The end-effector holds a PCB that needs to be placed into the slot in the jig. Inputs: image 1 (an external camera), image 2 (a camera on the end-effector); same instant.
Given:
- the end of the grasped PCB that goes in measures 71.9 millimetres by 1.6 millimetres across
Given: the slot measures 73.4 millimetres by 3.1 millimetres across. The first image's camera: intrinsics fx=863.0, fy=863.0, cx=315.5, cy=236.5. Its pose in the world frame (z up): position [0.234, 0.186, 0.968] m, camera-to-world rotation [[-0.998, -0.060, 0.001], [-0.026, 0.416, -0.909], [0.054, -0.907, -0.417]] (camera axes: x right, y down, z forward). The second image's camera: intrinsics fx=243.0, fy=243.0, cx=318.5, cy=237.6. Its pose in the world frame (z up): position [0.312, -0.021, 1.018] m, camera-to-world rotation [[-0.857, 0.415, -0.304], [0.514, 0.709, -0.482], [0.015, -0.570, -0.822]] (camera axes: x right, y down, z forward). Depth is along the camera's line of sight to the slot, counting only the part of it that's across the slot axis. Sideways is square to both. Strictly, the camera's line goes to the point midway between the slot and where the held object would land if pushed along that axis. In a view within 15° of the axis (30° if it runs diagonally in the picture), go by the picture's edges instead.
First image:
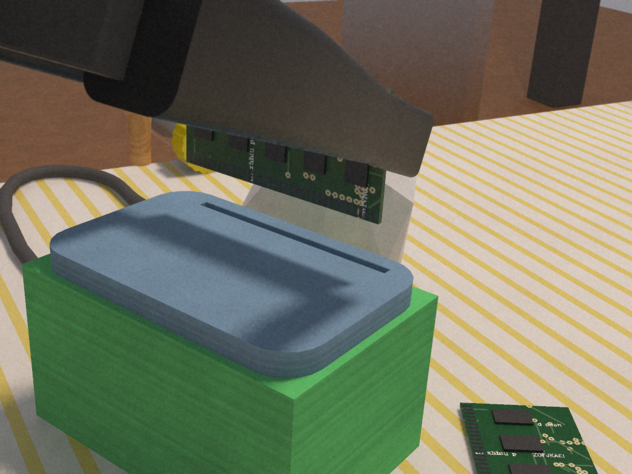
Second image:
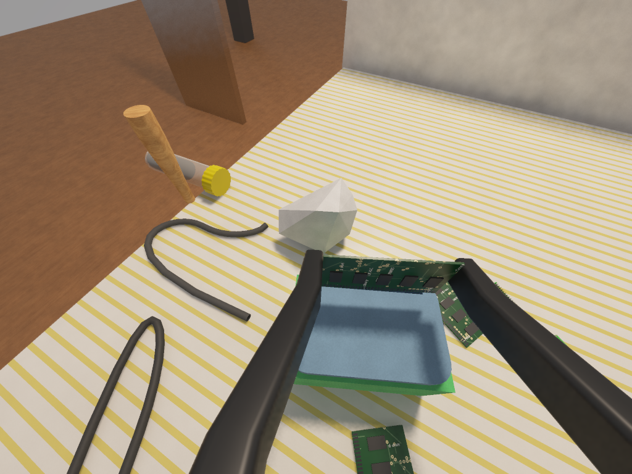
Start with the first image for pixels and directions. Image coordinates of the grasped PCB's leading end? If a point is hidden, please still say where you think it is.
(277, 190)
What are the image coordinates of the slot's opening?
(288, 234)
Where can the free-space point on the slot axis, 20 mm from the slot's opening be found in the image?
(291, 174)
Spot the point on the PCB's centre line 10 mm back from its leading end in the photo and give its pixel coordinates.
(278, 158)
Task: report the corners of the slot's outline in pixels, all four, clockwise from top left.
(199, 204), (206, 201), (389, 269), (384, 272)
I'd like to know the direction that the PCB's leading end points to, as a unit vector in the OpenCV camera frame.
[-0.05, 0.91, 0.42]
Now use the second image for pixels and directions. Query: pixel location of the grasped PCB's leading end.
(377, 288)
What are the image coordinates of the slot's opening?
(370, 288)
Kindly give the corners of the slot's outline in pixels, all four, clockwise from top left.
(319, 282), (422, 290), (422, 294), (319, 286)
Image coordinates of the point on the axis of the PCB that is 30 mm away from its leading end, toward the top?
(389, 266)
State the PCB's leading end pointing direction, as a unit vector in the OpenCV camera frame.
[-0.02, 0.57, 0.82]
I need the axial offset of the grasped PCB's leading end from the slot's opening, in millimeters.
17.3 mm
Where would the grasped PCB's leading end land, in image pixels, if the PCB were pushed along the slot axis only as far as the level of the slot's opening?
(372, 298)
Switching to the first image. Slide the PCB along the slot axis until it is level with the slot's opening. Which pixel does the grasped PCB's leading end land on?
(275, 243)
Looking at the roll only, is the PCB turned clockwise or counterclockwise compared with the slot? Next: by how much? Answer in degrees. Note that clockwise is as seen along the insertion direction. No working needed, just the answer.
Counterclockwise, 1°
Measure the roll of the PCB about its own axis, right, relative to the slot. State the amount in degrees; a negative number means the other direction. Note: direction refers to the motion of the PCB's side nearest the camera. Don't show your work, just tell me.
1
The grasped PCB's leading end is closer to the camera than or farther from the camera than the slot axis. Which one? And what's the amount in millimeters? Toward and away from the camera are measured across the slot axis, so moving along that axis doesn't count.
Closer, 6.7 mm
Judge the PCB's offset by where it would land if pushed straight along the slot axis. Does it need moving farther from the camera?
Yes.
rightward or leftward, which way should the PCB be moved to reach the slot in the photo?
rightward
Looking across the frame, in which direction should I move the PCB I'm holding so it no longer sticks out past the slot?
To the right.
